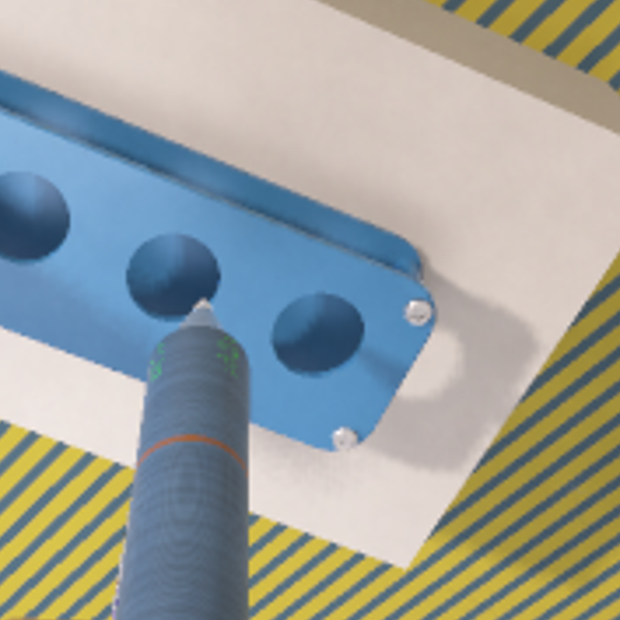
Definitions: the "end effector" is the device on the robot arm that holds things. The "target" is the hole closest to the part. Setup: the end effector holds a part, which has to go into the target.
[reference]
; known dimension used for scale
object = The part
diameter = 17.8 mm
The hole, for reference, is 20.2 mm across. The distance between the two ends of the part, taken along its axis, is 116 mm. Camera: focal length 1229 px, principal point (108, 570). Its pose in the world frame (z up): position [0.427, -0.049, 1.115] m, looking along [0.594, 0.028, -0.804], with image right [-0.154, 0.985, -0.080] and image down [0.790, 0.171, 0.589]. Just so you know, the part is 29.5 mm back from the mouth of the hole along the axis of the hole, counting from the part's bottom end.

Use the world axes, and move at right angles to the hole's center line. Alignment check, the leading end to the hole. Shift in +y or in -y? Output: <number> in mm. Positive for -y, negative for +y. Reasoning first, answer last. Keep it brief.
Move right ≈ -6.5 mm, along [-0.13, 0.99, 0.00]
Move away from the camera ≈ 7.7 mm, along [0.99, 0.13, 0.00]
y: -6.5 × 0.99 + 7.7 × 0.13 = -5.4 mm
So: +5.4
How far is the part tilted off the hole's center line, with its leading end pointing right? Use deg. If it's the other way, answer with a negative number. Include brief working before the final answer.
Leading end at (203, 303)
50 mm back along its center line: (193, 446)
If it were straight, that would be at (197, 434)
The difference has a component of 3.2 px left
At about 6.28 px/mm, that's 3.2 / 6.28 = 0.5 mm
Its tail end leans asin(0.5 / 50) = 1° that way, so its leading end points right
So: +1
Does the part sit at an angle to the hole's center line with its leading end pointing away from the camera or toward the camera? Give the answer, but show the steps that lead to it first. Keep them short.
Leading end at (203, 303)
50 mm back along its center line: (193, 446)
If it were straight, that would be at (197, 434)
The difference has a component of 12.3 px away from the camera
At about 5.46 px/mm, that's 12.3 / 5.46 = 2.3 mm
Its tail end leans asin(2.3 / 50) = 3° that way, so its leading end points toward the camera
So: Toward
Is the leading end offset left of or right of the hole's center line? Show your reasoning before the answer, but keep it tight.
Leading end at (203, 303), hole at (173, 278)
Gap along the axis ≈ 29.5 mm
Pushed straight in, it lands at (205, 246)
Its miss has a component of 30.5 px right
Scale that way ≈ 4.7 px/mm
Offset = 30.5 / 4.7 = 6.5 mm
So: Right
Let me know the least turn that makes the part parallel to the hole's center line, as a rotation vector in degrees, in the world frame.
[0, -3, 0]
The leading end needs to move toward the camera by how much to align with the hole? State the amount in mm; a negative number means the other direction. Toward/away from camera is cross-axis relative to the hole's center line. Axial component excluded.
-7.7
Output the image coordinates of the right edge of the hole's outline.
(220, 281)
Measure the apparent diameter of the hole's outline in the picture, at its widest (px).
94
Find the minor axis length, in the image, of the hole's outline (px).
88
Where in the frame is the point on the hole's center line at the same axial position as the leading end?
(167, 338)
